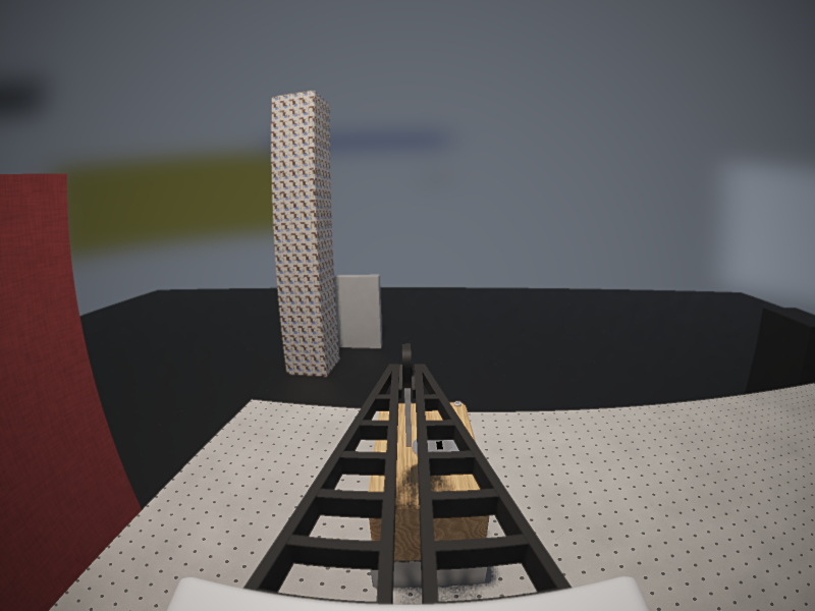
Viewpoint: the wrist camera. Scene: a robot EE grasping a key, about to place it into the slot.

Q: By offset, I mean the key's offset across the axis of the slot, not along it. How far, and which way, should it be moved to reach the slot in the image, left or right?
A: 15.8 mm right
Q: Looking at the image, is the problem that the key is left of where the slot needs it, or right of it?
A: It's left of it.
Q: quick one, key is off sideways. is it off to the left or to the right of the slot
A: to the left
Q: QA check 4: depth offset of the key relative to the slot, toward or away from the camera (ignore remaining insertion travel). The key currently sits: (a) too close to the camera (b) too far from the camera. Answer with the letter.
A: a
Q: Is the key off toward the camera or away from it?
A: toward
